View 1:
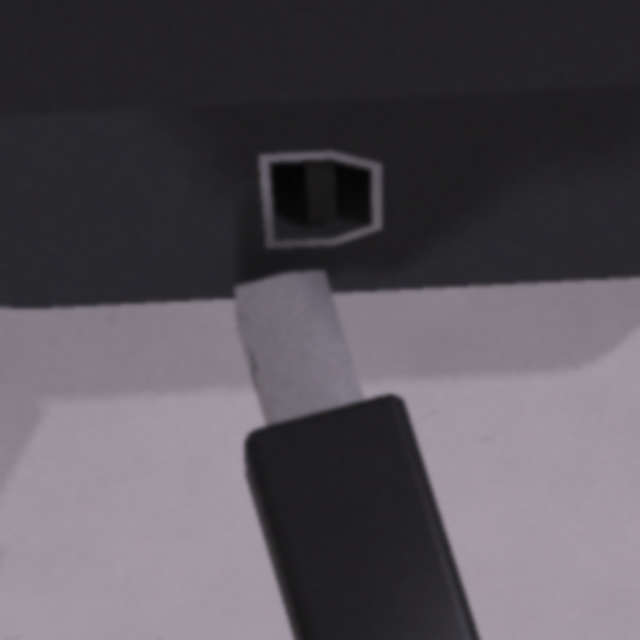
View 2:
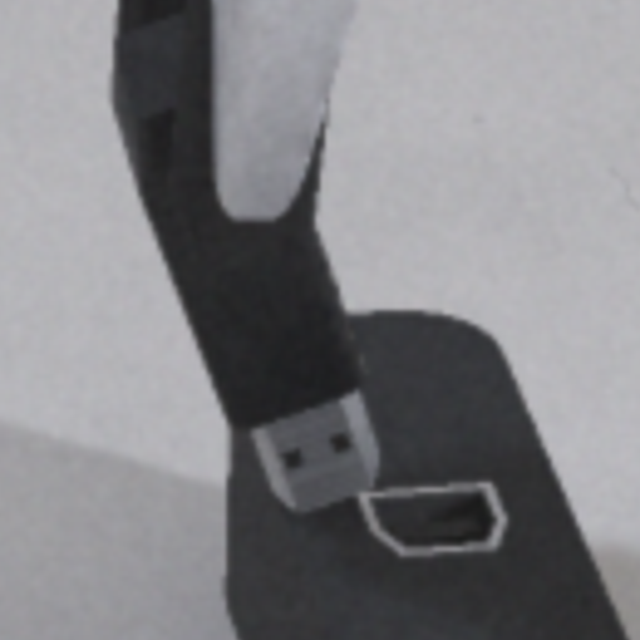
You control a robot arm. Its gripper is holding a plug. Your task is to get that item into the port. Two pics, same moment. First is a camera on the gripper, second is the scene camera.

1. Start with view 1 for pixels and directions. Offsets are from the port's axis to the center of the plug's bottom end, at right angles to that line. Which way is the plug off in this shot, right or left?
It's off to the left.

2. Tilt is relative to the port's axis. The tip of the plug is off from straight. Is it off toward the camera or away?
toward

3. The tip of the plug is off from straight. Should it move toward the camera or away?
away

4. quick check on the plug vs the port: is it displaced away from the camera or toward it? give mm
away from the camera, 7.4 mm

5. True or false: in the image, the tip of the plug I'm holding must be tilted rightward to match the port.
True

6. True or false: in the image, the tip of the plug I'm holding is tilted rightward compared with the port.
False

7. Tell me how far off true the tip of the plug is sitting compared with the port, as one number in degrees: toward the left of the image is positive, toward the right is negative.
13°
